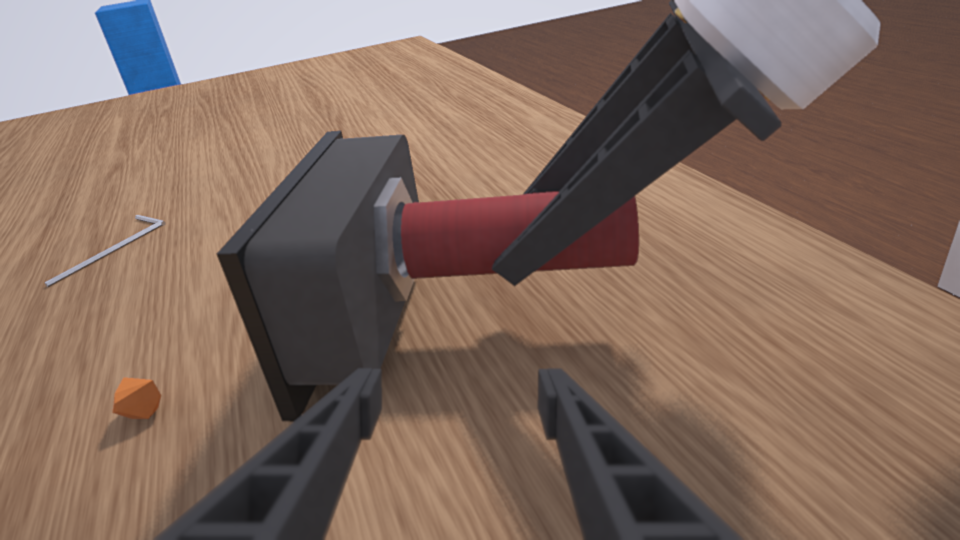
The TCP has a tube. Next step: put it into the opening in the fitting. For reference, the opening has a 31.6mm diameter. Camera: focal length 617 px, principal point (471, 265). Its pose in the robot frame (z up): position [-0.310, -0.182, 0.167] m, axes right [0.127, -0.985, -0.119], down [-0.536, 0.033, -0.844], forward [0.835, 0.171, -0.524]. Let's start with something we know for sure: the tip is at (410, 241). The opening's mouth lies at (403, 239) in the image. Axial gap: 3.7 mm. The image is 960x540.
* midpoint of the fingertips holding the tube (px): (510, 248)
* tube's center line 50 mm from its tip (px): (532, 232)
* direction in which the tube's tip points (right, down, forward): [-0.99, 0.06, 0.13]
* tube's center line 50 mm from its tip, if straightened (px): (532, 236)
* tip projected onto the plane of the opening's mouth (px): (401, 241)
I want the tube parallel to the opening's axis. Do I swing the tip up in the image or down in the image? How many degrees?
up, 1°
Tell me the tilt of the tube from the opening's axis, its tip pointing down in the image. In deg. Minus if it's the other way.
+1
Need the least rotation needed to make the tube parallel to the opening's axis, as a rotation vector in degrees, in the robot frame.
[0, 0, -3]
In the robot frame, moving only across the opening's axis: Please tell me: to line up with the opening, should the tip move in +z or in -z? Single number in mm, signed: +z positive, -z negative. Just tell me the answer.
-0.7
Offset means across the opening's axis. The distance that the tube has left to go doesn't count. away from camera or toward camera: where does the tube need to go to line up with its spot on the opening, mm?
away from camera, 2.8 mm
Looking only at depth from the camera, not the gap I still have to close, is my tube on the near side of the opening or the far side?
It's on the near side.
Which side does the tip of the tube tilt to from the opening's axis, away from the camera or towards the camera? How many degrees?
towards, 2°
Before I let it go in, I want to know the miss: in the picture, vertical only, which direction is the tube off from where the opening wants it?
Down
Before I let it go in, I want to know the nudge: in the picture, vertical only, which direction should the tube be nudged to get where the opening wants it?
Up
